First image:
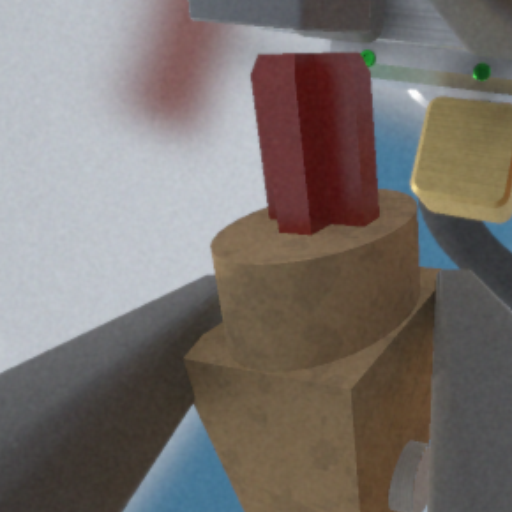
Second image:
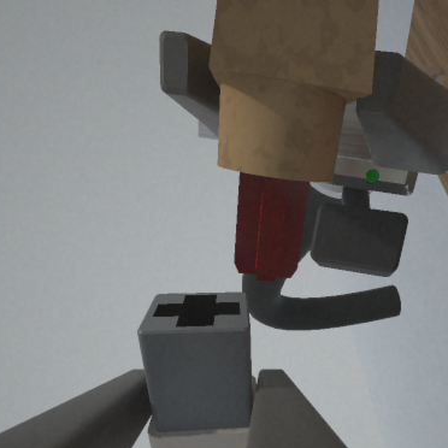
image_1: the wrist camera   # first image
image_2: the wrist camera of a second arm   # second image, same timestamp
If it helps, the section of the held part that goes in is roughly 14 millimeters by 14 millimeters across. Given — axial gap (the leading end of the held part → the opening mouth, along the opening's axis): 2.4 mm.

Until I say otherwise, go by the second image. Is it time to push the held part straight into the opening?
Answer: No. Tilt the held part's rear end 6° left, pivoting on its tip. Roll it 2° counterclockwise, as seen from its rear end. Move the held part 14 mm left and 15 mm toward the camera. Then slide it straight in.
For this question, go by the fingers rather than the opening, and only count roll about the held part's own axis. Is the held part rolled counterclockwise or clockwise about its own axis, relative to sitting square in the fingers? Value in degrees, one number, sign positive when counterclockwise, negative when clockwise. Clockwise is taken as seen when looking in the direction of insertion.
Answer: 19
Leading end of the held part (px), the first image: (308, 52)
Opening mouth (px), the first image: (285, 27)
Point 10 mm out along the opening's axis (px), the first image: (287, 95)
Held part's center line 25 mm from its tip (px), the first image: (327, 249)
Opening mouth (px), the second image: (198, 309)
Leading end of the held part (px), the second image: (264, 273)
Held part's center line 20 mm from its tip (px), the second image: (274, 176)
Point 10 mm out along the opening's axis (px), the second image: (193, 256)
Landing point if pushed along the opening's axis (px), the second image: (264, 283)
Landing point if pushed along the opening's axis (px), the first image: (308, 32)
